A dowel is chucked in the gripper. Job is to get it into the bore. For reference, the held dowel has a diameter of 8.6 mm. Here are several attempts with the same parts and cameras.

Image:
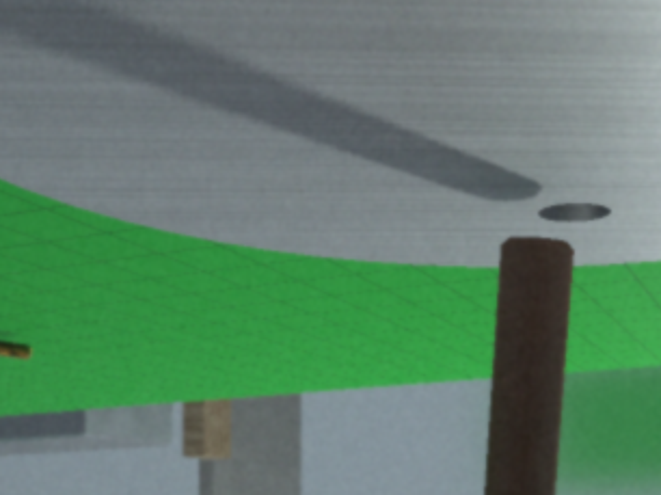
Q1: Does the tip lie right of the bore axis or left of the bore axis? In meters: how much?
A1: left, 0.0043 m

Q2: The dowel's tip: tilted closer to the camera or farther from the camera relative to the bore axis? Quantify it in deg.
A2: closer, 7°

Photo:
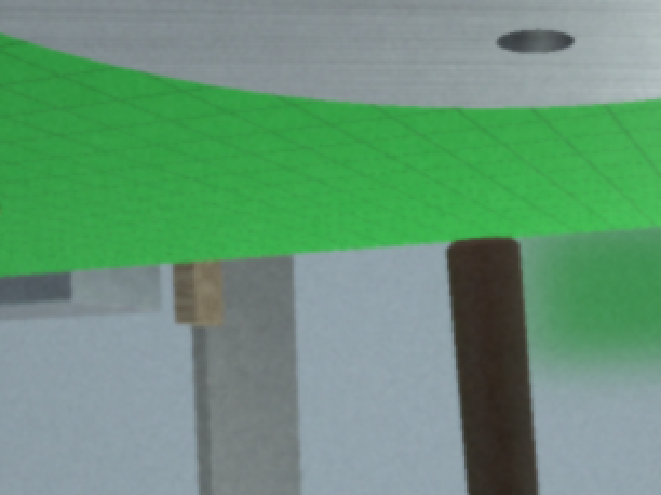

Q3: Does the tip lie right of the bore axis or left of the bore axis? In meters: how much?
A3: left, 0.0064 m

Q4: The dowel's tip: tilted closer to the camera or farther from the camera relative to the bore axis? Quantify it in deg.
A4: 0°

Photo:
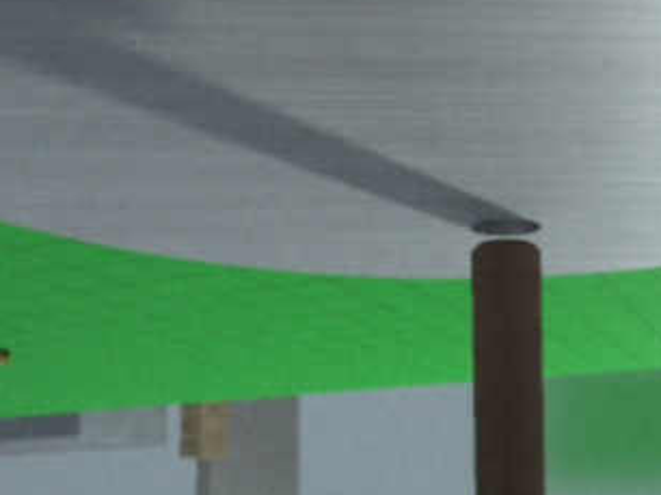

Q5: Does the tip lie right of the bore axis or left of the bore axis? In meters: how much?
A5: 0.0000 m

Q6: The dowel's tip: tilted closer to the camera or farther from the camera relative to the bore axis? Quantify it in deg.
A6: 0°

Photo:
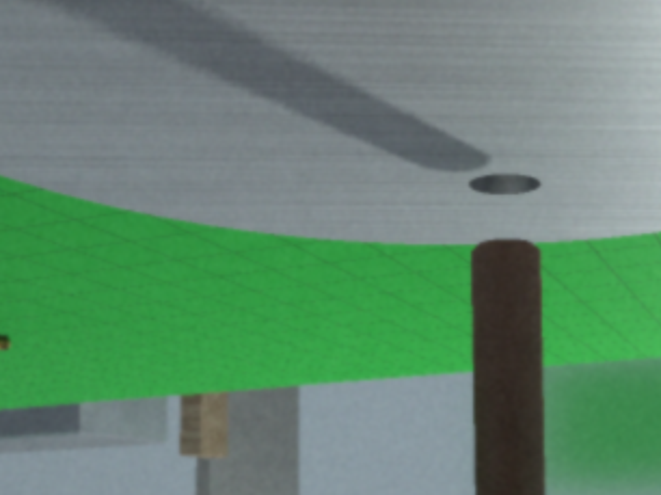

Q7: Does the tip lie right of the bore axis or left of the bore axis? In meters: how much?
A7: 0.0000 m

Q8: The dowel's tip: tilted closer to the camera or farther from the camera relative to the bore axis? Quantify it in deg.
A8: 0°

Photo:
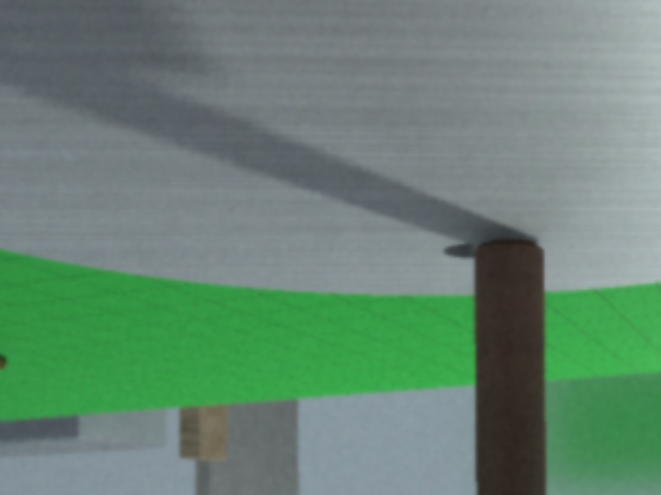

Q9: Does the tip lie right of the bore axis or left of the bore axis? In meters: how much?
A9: right, 0.0039 m

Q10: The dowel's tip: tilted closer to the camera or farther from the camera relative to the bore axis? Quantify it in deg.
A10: 0°

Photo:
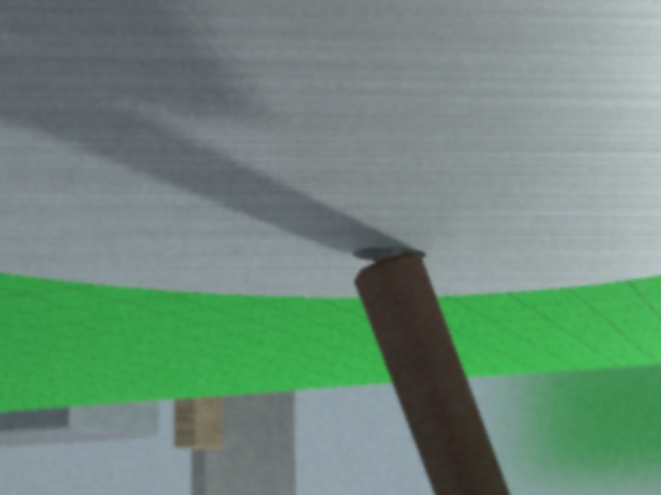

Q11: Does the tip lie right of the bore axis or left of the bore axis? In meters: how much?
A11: left, 0.0005 m

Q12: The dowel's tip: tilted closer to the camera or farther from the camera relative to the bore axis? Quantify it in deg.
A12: 0°
